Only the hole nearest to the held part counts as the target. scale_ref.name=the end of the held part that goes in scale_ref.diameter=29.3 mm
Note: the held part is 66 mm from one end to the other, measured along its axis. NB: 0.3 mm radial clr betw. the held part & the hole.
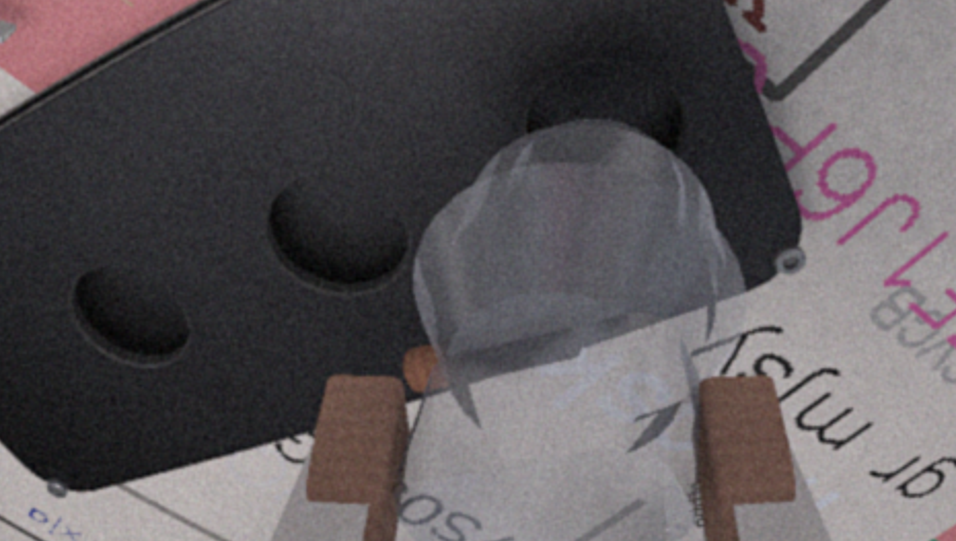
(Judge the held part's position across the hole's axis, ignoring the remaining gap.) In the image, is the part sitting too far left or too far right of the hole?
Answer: Left
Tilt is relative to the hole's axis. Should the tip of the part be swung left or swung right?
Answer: It should be swung left.
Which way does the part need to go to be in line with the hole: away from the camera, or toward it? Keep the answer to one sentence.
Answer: It needs to go away from the camera.
